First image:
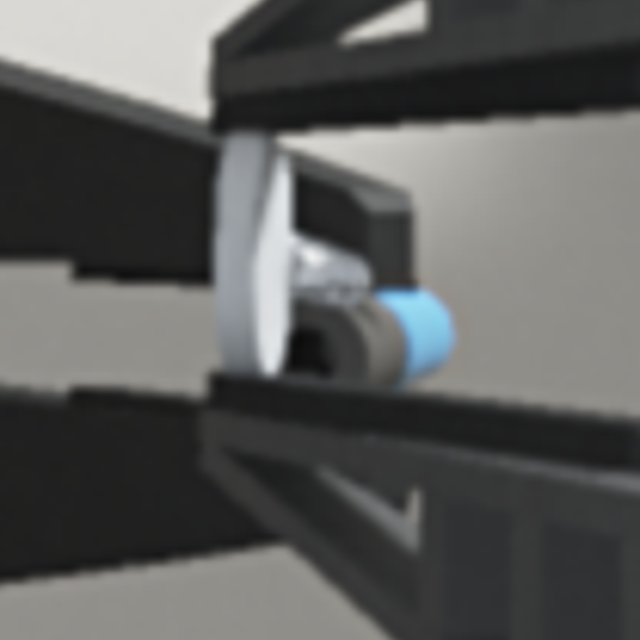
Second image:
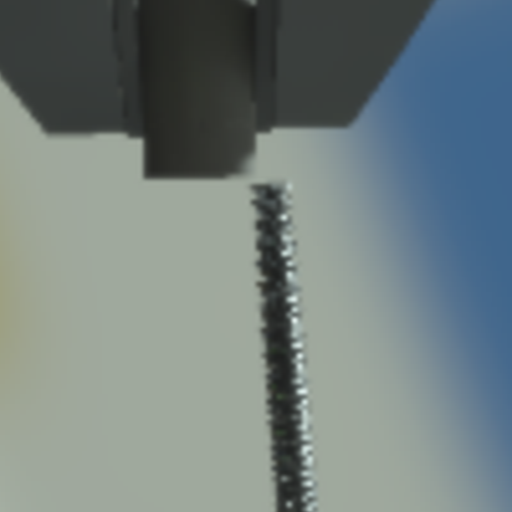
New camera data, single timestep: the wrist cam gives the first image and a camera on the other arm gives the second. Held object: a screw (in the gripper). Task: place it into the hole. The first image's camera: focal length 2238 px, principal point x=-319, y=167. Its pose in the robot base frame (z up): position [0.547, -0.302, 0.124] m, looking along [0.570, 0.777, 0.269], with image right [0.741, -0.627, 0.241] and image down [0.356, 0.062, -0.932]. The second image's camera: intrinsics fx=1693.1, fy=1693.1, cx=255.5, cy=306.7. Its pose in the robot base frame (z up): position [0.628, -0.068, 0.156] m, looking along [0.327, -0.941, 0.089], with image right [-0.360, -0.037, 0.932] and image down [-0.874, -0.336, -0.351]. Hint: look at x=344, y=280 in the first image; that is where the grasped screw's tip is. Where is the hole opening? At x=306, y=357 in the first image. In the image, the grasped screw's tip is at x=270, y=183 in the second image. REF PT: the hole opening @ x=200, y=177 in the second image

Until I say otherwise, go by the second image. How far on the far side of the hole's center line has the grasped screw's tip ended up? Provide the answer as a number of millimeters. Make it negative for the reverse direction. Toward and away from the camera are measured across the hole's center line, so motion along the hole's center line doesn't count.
3

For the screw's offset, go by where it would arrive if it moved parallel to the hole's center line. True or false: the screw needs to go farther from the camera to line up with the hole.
False

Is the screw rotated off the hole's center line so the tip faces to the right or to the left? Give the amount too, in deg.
left, 3°

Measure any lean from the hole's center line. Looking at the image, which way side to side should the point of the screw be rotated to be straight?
Right
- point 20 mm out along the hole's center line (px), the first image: x=254, y=369
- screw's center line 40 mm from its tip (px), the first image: x=238, y=249
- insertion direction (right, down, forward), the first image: [0.43, 0.04, 0.90]
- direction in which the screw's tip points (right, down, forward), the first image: [0.42, 0.09, 0.90]
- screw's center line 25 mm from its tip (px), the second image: x=293, y=468
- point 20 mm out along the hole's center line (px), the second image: x=208, y=412
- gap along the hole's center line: 1 mm
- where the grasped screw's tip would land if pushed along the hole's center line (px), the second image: x=270, y=174
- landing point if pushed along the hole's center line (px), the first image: x=346, y=279

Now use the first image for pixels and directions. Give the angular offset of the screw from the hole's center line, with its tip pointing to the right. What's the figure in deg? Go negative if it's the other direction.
0

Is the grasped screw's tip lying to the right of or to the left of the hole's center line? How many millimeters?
right, 3 mm
